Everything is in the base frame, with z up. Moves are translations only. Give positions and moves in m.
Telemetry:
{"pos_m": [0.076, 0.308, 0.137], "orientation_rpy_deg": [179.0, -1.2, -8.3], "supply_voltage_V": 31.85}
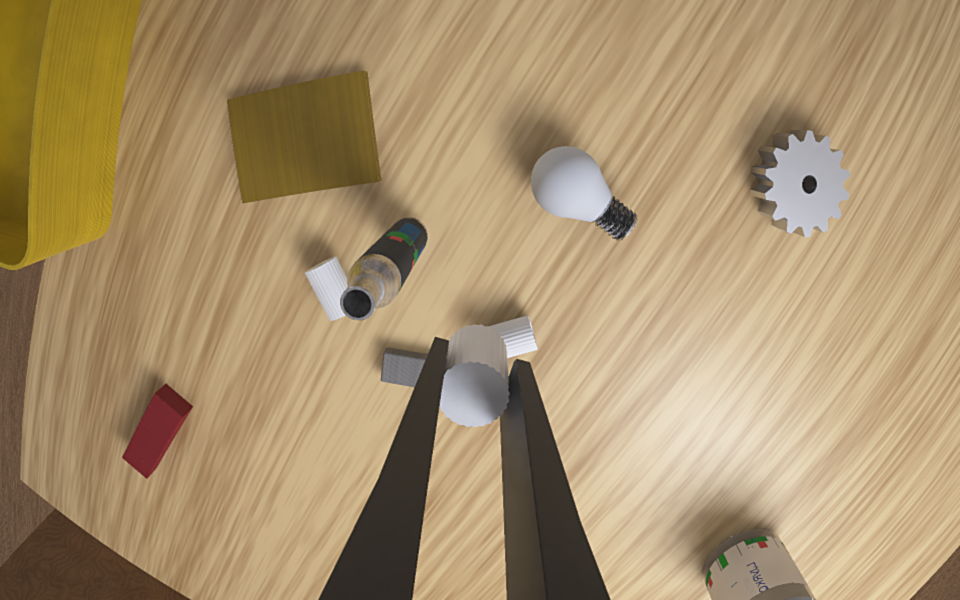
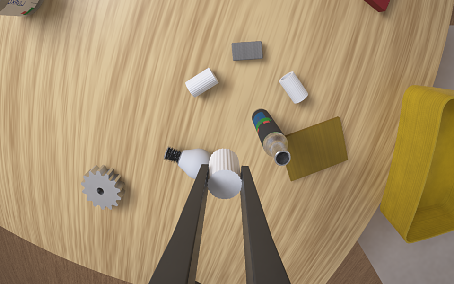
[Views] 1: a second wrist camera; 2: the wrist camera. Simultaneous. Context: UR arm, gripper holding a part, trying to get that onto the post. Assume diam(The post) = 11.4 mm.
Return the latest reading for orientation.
[179.0, -1.2, -8.3]
